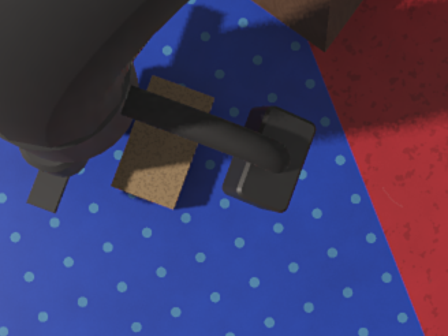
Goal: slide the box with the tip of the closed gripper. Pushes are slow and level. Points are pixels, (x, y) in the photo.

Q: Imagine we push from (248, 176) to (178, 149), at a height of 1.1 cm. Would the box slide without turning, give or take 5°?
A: Yes.
